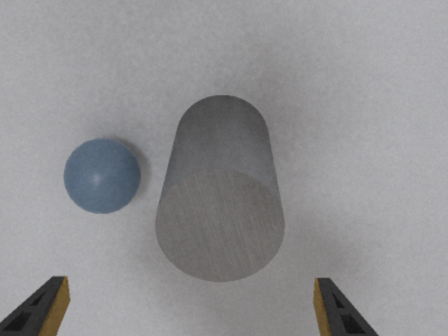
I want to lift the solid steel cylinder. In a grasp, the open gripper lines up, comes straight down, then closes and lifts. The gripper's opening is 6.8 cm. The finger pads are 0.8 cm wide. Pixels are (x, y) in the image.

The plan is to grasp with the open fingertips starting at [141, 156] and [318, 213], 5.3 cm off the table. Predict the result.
It's held firmly, and lifts cleanly.
